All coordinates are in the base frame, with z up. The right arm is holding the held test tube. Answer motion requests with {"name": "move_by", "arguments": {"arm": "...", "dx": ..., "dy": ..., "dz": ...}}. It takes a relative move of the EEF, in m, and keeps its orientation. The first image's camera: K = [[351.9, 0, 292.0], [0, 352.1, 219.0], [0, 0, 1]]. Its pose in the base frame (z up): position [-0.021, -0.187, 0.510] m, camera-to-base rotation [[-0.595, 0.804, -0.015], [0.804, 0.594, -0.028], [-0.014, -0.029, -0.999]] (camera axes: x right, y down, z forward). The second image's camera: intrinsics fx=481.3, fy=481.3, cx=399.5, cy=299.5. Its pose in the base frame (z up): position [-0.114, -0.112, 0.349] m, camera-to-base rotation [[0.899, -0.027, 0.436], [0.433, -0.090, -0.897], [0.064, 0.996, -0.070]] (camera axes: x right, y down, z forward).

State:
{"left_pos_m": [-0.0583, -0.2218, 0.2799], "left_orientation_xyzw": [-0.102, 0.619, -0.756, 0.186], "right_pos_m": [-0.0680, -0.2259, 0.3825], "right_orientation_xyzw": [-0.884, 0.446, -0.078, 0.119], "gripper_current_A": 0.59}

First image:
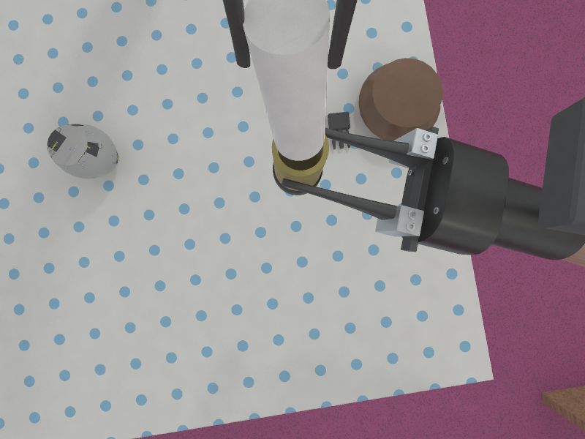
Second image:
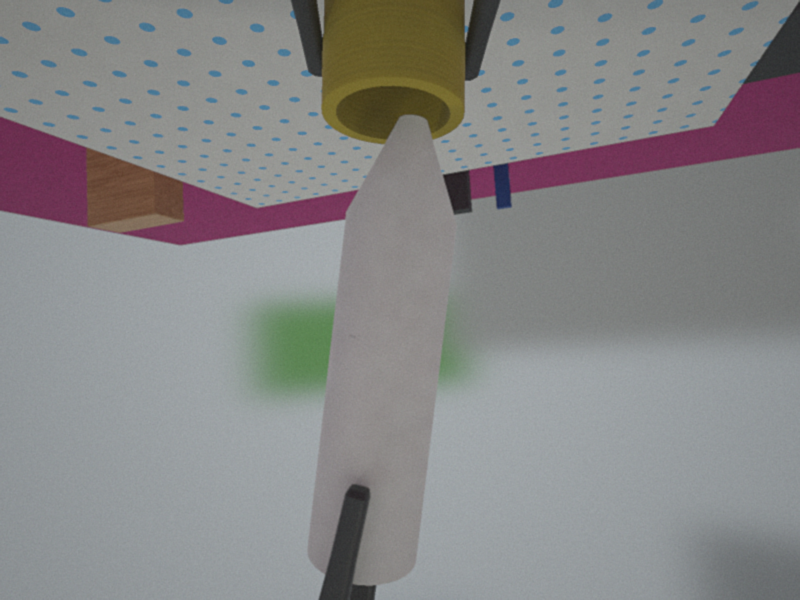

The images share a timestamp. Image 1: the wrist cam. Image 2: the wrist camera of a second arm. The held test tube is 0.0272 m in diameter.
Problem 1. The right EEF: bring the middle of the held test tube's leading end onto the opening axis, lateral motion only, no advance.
{"name": "move_by", "arguments": {"arm": "right", "dx": -0.0039, "dy": -0.0034, "dz": -0.0004}}
